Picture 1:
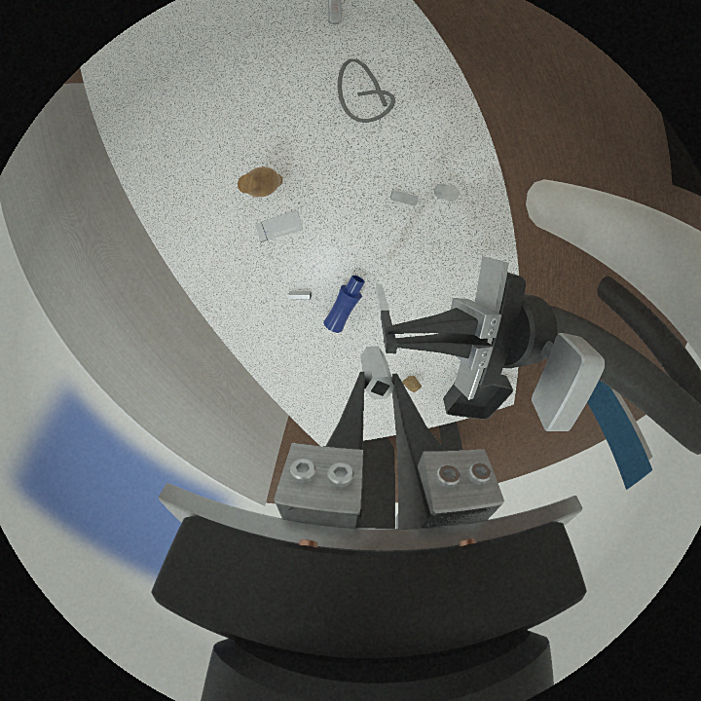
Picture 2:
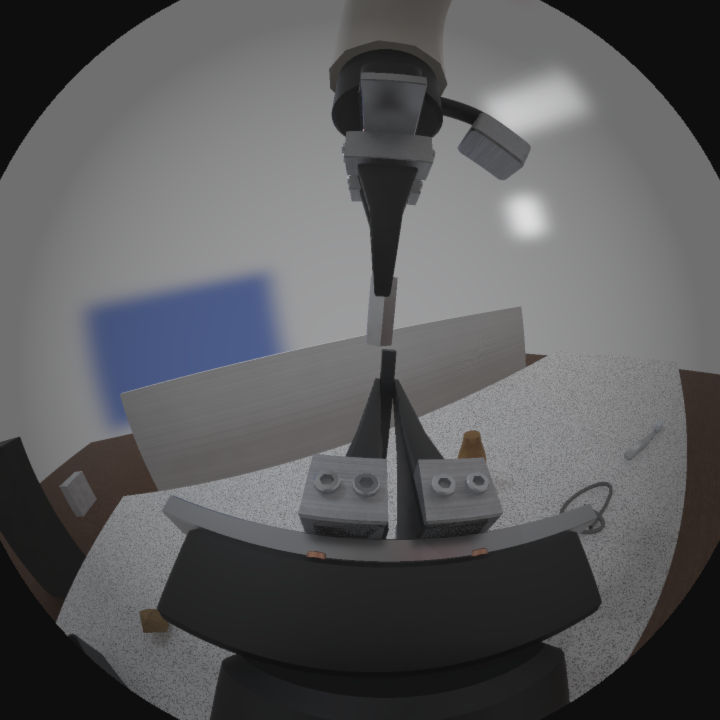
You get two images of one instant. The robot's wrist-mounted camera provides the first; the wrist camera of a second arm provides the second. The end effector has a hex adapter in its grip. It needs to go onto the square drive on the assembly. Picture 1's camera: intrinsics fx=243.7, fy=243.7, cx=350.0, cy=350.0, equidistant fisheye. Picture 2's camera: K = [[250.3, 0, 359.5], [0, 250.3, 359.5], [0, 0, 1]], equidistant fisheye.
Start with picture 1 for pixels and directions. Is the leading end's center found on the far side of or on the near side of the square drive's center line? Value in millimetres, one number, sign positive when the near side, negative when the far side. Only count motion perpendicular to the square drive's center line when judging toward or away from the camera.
-2.5

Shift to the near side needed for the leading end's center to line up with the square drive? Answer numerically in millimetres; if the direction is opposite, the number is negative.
+2.5

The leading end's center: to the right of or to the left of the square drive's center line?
left

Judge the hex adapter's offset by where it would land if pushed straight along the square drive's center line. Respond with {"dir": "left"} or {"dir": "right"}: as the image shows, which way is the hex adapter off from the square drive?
{"dir": "left"}

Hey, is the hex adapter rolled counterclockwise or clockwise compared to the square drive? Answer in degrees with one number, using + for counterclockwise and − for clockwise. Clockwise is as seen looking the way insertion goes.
-24.6

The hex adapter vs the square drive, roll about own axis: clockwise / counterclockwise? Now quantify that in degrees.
24.6° clockwise
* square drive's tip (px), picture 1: [391, 348]
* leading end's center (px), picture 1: [372, 355]
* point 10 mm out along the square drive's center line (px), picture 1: [393, 356]
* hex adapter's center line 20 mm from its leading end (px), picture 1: [376, 373]
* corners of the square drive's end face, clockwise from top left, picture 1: [386, 343], [397, 343], [396, 353], [385, 353]
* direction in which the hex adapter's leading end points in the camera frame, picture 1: [-0.03, -0.43, 0.90]
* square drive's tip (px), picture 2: [389, 350]
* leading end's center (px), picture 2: [378, 343]
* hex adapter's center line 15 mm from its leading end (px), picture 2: [381, 313]
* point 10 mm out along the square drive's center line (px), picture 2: [390, 328]
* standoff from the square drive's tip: 1.5 mm
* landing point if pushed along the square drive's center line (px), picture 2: [378, 346]
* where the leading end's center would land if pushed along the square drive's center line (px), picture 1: [372, 354]
